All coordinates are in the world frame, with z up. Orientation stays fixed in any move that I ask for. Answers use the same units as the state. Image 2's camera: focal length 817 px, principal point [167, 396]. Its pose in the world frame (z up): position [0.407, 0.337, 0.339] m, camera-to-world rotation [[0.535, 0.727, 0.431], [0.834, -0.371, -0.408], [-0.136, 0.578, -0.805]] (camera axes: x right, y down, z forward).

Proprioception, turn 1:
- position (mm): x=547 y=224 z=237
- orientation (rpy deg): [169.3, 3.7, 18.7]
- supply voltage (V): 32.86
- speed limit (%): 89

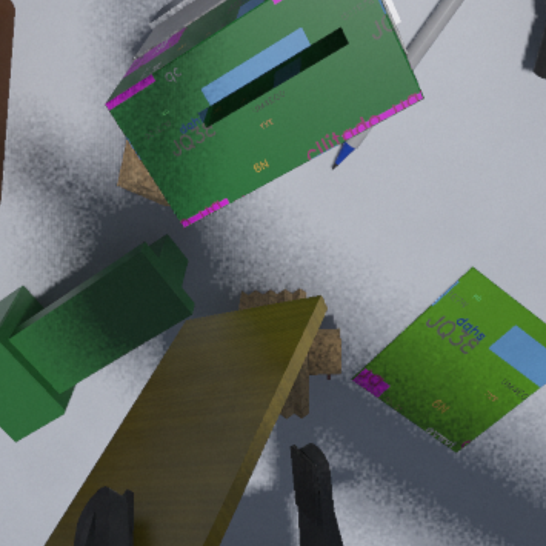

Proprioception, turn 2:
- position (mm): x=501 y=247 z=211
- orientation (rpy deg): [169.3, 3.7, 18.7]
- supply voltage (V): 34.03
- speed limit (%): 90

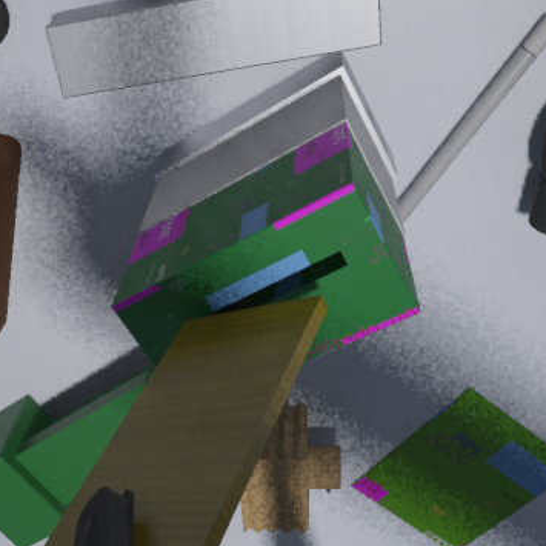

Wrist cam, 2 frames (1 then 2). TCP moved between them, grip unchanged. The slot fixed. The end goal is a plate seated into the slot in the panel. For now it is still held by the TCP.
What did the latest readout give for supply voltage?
34.03 V
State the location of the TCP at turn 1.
x=547 y=224 z=237
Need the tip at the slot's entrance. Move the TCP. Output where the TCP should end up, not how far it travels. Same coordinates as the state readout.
x=501 y=253 z=204
